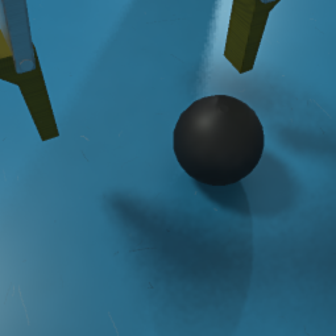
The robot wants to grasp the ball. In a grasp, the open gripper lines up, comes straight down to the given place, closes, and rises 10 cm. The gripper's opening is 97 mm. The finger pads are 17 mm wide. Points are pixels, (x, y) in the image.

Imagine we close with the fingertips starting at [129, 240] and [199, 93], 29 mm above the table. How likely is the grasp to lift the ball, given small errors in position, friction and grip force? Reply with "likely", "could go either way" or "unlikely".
unlikely
